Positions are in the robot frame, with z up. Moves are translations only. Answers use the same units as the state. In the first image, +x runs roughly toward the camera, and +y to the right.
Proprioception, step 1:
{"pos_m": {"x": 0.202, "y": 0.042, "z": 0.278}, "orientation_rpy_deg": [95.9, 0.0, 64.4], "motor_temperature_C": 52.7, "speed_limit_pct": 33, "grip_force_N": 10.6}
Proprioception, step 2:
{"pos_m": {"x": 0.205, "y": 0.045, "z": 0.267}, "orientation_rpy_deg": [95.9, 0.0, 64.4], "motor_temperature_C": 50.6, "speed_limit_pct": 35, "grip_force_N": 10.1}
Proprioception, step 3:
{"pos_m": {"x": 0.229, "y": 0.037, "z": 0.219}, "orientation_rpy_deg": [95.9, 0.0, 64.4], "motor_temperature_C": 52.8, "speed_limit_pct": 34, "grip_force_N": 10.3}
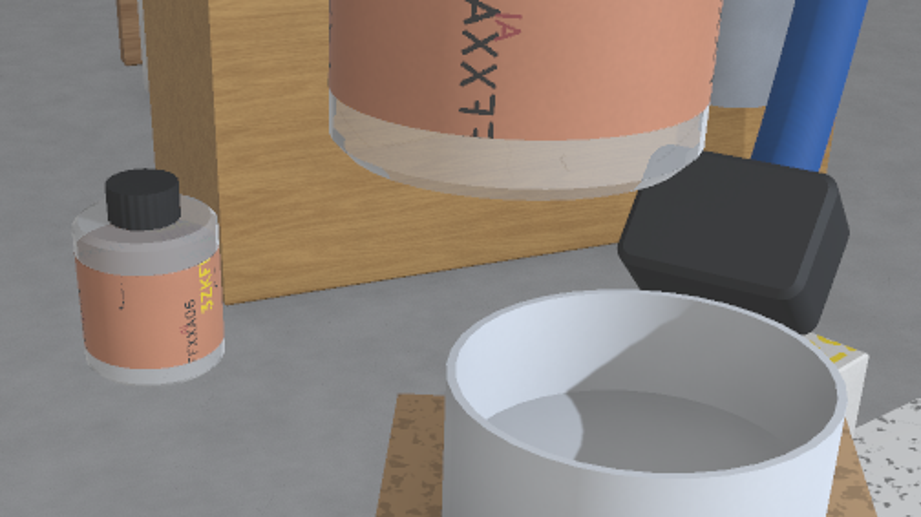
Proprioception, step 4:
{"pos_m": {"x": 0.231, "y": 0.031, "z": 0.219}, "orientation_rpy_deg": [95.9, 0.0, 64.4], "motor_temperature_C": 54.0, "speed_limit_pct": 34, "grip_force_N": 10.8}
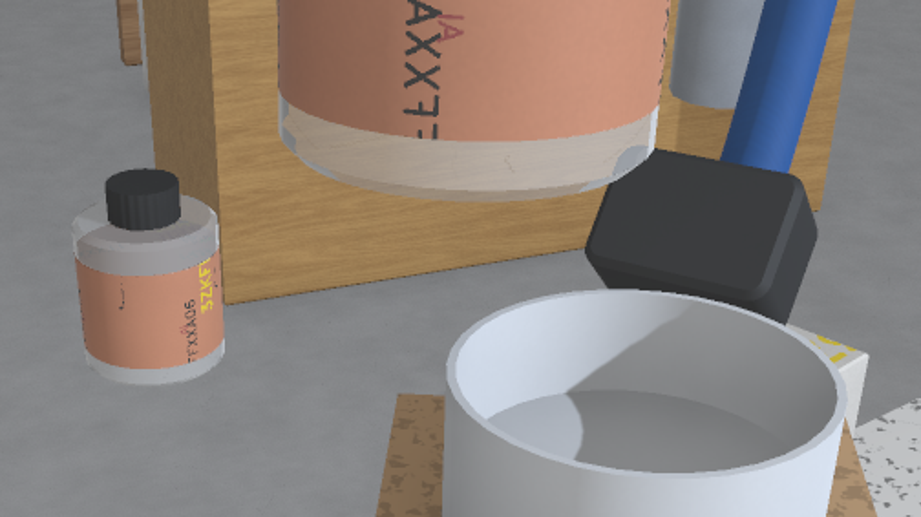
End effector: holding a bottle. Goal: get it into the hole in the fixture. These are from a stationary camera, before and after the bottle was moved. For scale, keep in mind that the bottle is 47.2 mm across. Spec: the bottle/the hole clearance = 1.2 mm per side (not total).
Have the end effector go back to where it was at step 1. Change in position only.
{"x": -0.029, "y": 0.011, "z": 0.059}
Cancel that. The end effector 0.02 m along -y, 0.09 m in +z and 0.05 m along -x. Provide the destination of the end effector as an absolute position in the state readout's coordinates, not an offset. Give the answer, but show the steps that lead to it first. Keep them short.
Now at {"x": 0.231, "y": 0.031, "z": 0.219}
Move by {"x": -0.050, "y": -0.020, "z": 0.090}
x: 0.231 - 0.050 = 0.181
y: 0.031 - 0.020 = 0.011
z: 0.219 + 0.090 = 0.309
=> {"x": 0.181, "y": 0.011, "z": 0.309}
